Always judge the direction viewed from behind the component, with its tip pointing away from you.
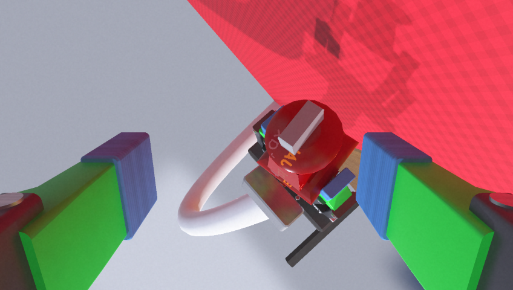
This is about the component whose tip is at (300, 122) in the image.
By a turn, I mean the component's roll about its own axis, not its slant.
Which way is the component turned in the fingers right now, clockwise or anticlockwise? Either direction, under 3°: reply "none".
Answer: Clockwise
